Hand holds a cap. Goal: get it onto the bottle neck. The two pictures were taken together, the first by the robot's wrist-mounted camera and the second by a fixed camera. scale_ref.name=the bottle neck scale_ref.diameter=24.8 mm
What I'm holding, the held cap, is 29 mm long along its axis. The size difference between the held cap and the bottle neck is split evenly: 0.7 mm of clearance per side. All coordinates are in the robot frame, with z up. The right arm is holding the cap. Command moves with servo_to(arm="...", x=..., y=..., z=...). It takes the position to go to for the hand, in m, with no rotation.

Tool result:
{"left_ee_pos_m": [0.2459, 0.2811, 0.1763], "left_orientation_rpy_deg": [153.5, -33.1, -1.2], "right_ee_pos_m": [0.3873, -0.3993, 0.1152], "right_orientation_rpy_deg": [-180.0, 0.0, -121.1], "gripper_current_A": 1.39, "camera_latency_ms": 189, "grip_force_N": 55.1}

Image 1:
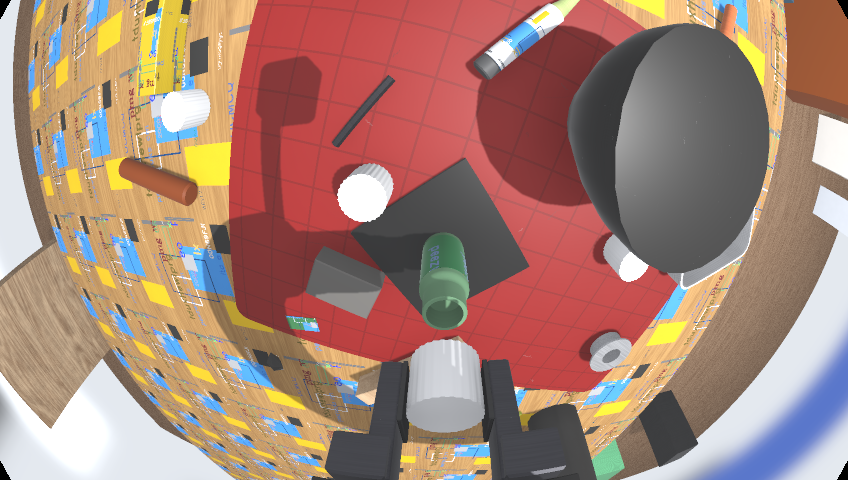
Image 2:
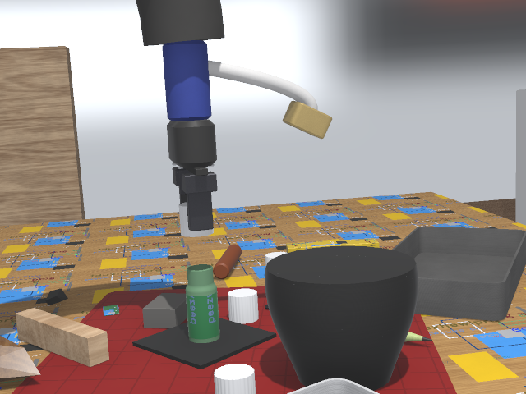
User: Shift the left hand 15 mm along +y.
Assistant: servo_to(arm="left", x=0.2459, y=0.2961, z=0.1763)
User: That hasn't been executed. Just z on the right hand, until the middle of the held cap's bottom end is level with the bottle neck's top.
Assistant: servo_to(arm="right", x=0.3873, y=-0.3993, z=0.0819)
